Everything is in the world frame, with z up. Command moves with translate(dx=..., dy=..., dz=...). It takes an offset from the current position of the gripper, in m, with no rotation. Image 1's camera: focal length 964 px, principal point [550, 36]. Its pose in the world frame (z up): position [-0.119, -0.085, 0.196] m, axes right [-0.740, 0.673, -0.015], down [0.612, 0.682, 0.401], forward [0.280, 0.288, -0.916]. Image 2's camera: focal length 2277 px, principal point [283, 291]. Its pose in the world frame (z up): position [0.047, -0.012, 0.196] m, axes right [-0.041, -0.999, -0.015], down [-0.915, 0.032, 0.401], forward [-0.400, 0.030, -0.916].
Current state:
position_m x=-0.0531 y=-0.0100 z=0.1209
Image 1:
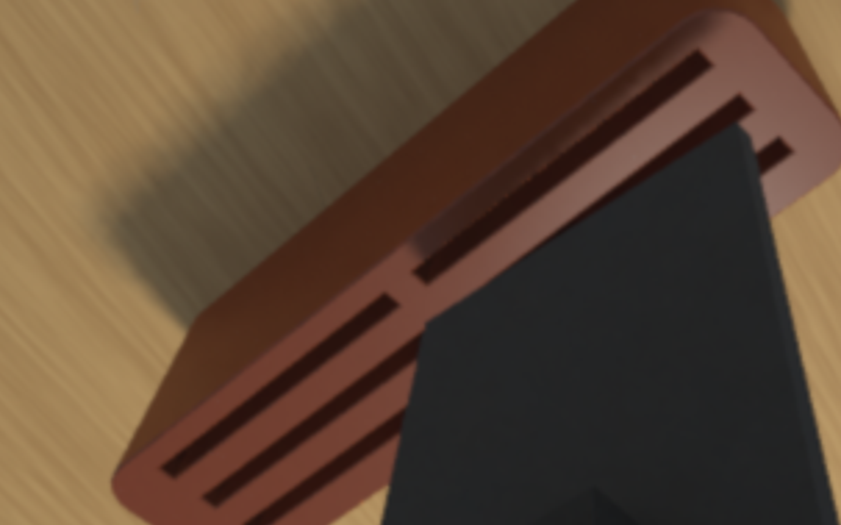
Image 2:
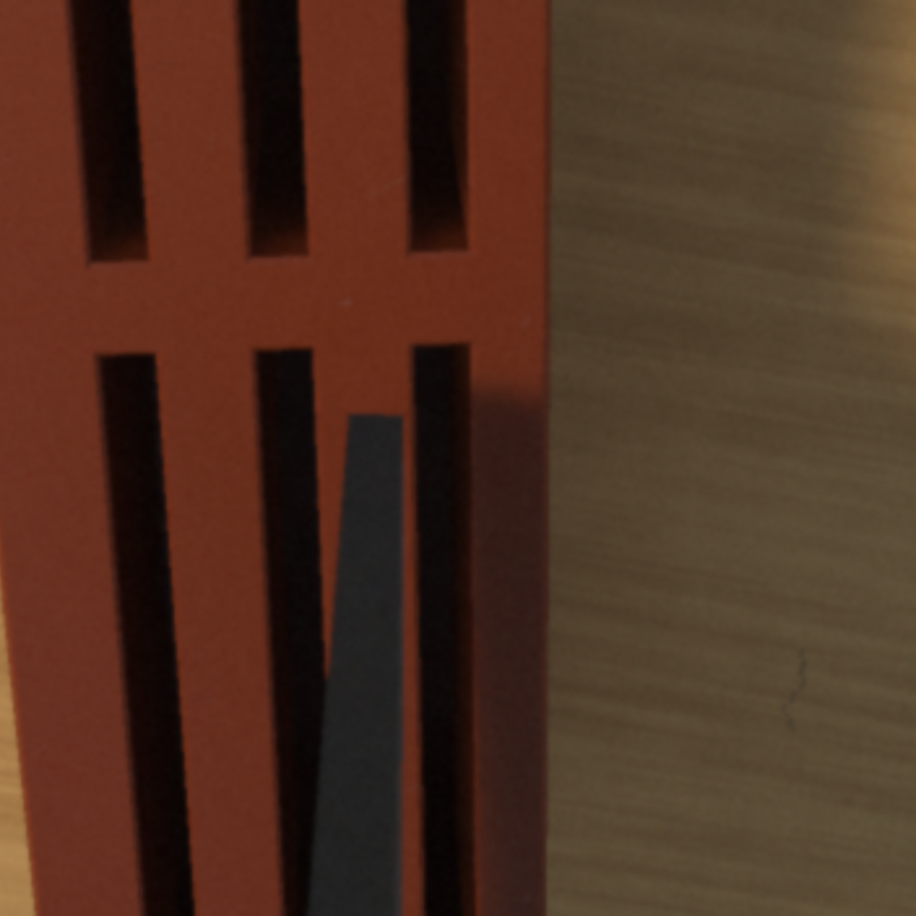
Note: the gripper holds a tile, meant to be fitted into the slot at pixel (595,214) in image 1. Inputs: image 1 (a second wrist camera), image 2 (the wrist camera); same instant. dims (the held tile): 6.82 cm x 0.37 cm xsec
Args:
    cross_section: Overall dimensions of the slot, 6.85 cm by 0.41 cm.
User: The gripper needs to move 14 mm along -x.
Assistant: translate(dx=-0.0140, dy=0.0000, dz=0.0000)
